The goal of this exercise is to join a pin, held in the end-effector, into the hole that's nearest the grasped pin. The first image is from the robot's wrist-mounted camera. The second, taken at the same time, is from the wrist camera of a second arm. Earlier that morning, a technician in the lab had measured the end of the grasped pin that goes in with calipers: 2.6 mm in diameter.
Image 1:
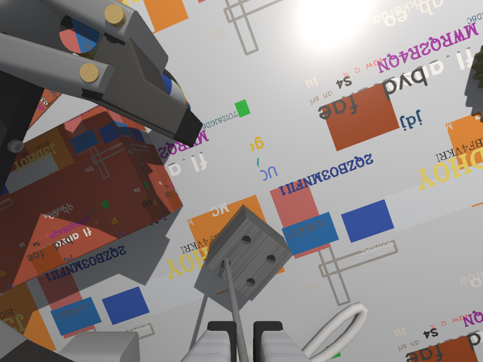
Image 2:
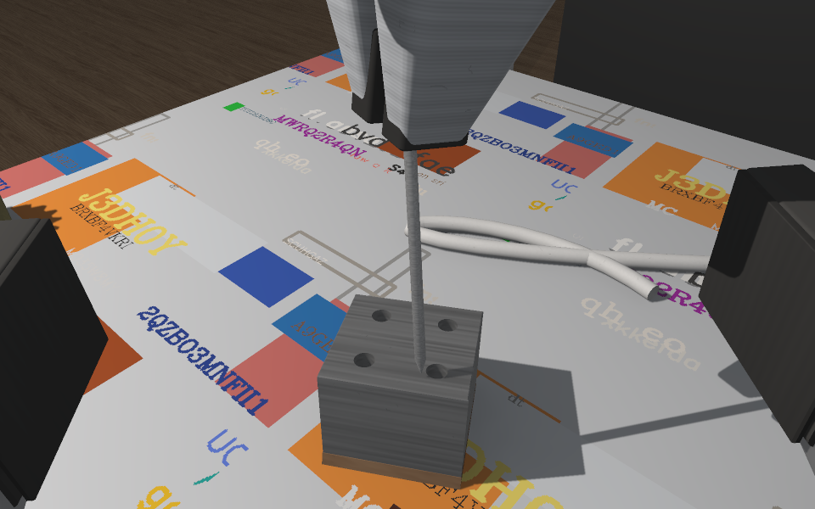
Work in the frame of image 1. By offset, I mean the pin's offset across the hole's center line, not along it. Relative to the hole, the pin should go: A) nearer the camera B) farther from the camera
B
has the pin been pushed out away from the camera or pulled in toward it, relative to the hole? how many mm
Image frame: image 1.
pulled in toward the camera, 4.3 mm
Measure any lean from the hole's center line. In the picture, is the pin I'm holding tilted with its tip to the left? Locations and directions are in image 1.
Yes
